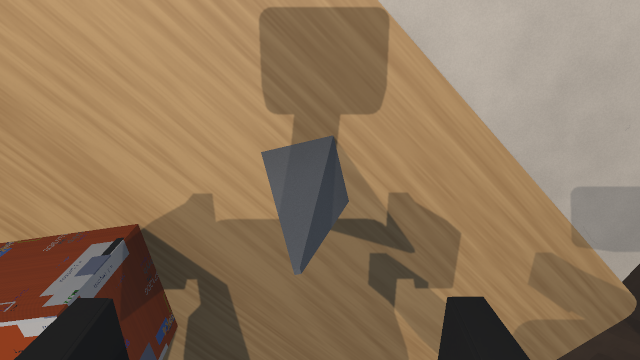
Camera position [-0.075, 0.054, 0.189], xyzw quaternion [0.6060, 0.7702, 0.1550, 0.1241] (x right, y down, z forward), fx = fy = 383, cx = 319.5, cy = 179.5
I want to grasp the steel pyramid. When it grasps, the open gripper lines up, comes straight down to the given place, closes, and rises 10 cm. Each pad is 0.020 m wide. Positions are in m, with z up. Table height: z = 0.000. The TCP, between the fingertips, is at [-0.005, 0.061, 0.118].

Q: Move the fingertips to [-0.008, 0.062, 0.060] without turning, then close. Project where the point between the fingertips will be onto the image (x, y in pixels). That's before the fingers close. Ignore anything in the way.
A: [298, 209]

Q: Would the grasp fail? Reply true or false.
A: false

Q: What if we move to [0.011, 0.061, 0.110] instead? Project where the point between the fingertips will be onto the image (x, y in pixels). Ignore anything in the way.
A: [272, 353]

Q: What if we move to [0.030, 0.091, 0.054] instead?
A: [345, 293]
